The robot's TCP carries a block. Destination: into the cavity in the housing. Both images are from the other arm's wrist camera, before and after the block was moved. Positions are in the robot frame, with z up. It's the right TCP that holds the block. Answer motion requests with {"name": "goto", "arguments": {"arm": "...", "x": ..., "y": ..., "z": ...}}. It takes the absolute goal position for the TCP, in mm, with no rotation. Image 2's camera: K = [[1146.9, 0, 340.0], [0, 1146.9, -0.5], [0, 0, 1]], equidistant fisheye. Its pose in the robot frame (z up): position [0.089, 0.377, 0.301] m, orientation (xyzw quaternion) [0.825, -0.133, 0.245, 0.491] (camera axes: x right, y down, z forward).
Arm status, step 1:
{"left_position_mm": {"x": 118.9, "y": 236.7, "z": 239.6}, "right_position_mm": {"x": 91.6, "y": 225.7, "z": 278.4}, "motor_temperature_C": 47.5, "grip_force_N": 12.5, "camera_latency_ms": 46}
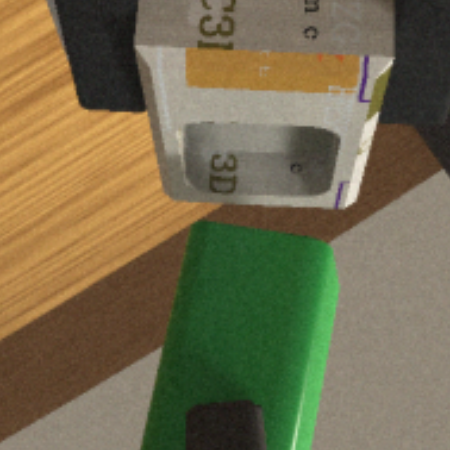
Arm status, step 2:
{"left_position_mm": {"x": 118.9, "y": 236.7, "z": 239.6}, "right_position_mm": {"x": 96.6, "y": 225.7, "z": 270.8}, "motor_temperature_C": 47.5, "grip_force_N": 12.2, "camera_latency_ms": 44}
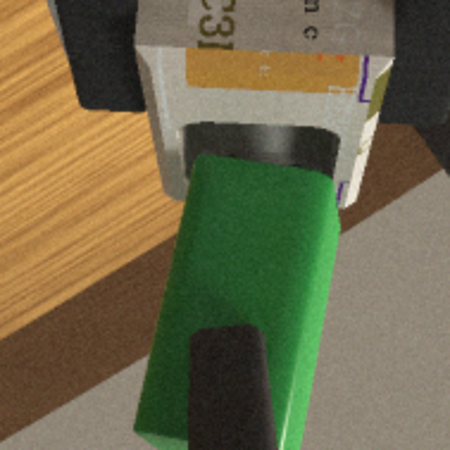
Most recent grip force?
12.2 N

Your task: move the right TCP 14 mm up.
{"name": "goto", "arguments": {"arm": "right", "x": 96.6, "y": 225.7, "z": 284.8}}
